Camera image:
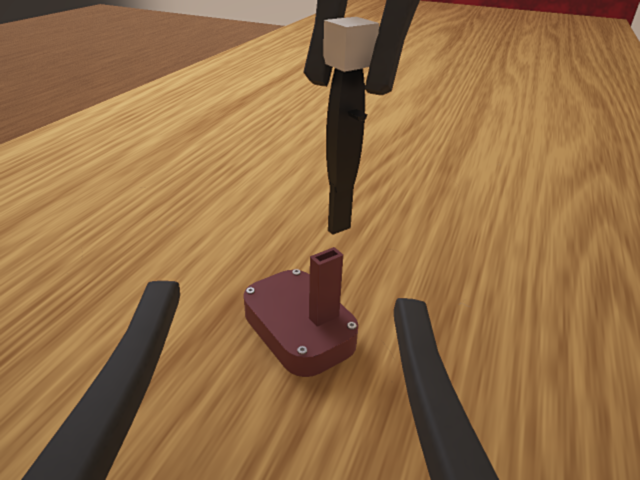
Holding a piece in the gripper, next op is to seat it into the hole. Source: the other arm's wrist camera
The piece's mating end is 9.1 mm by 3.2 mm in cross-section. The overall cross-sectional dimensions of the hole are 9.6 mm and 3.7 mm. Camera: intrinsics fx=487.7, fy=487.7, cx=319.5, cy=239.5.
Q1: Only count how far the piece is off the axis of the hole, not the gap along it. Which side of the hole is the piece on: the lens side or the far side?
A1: the lens side

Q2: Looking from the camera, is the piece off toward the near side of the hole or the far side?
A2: Near side

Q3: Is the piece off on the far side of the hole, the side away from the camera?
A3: No

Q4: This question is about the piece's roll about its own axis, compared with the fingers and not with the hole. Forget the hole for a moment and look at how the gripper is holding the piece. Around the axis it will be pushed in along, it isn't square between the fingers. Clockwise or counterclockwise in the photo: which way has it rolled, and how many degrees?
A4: clockwise, 31 degrees

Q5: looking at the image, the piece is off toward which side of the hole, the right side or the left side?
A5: the right side
